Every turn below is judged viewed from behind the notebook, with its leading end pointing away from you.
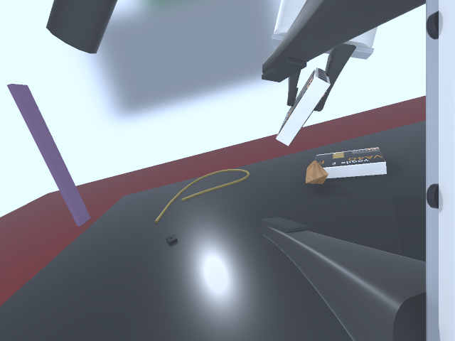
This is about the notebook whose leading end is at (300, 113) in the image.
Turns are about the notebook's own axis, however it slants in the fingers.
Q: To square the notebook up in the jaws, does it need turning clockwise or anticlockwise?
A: clockwise
